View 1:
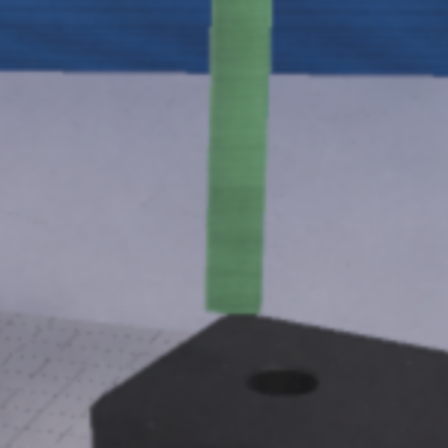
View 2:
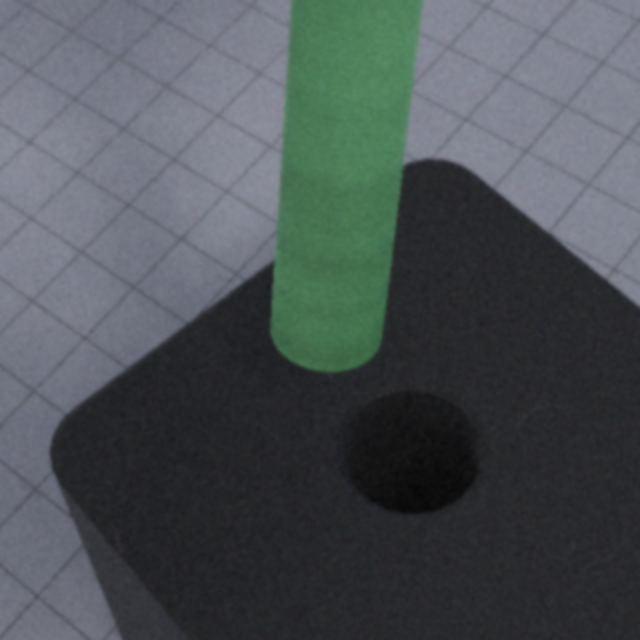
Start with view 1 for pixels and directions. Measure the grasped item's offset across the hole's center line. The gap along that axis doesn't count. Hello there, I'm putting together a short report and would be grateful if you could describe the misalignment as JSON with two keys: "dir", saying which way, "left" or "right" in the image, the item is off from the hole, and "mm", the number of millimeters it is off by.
{"dir": "left", "mm": 8.0}

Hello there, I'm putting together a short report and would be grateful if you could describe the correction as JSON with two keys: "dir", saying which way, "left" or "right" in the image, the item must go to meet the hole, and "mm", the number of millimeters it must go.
{"dir": "right", "mm": 8.0}

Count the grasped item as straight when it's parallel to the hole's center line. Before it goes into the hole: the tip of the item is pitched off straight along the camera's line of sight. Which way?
Toward the lens

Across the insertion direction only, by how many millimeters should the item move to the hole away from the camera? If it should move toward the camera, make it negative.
-2.3 mm

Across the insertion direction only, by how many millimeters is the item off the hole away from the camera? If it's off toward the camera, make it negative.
+2.3 mm

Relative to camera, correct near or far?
Near
